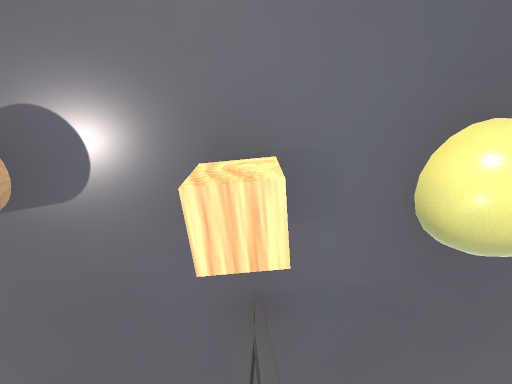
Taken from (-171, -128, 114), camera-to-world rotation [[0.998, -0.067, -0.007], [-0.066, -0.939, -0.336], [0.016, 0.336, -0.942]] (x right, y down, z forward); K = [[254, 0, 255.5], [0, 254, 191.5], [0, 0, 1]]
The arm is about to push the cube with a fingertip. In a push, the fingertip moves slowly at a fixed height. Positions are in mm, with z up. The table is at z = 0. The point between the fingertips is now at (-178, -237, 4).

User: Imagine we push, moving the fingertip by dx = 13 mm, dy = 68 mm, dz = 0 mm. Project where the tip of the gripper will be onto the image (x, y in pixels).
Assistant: (272, 196)

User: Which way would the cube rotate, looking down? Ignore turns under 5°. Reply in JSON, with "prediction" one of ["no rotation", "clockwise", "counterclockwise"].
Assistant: {"prediction": "counterclockwise"}
